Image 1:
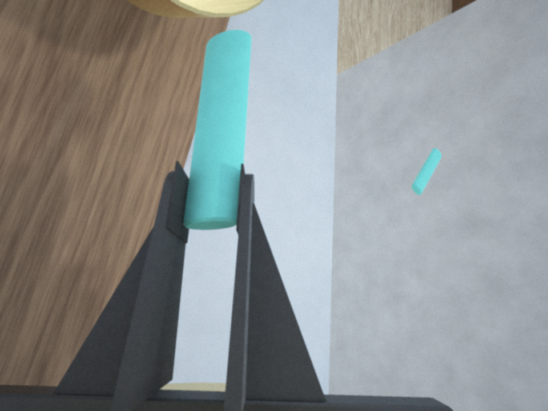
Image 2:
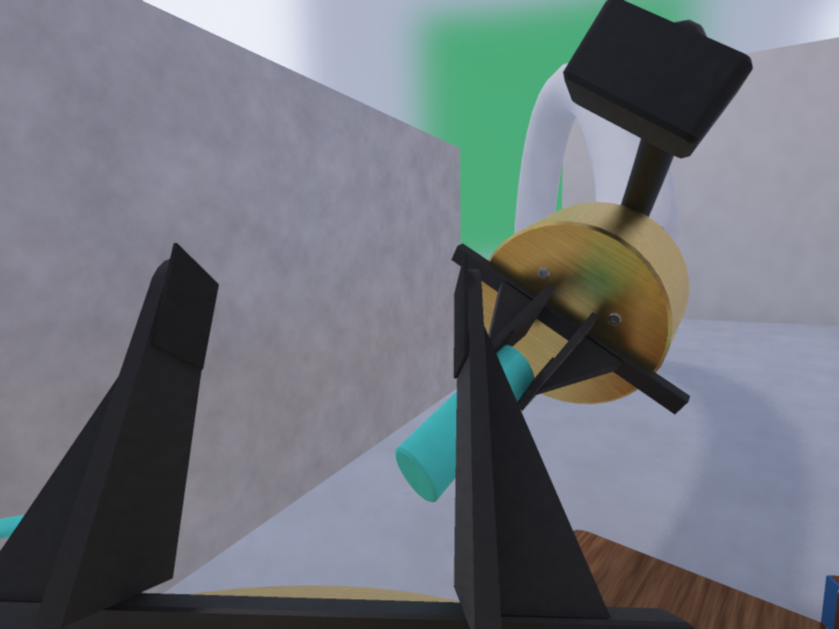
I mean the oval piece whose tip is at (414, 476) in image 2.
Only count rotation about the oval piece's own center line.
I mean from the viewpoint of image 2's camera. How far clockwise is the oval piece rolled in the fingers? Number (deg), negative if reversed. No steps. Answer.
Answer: 24
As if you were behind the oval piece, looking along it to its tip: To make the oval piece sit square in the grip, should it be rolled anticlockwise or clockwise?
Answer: clockwise
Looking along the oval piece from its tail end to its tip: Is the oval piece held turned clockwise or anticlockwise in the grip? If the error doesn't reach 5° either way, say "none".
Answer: anticlockwise
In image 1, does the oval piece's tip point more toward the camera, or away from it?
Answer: away
